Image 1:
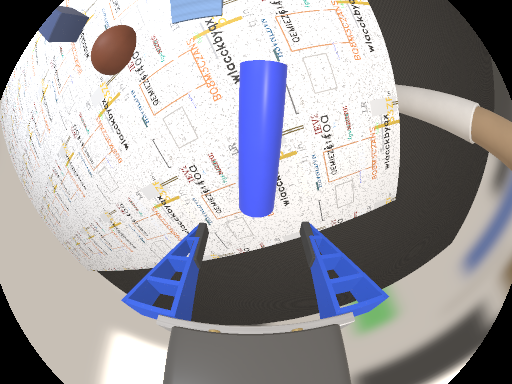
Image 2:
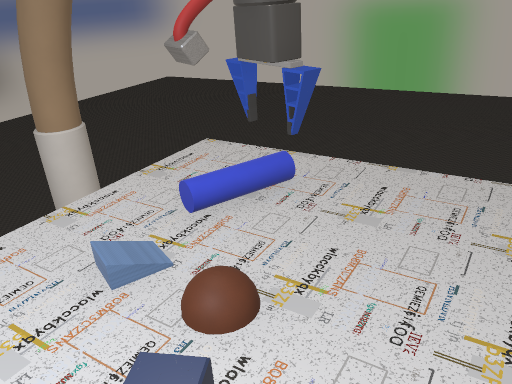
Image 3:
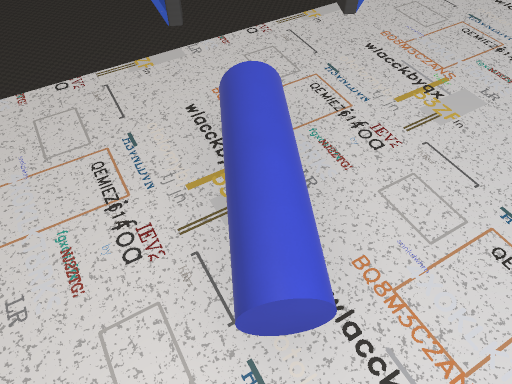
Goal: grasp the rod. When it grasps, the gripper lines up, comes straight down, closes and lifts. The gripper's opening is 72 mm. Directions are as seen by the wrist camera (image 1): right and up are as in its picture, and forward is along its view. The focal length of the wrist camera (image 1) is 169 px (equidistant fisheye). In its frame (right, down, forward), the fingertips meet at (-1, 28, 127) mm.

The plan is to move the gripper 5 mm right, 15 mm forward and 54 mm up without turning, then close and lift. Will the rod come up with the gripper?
No.
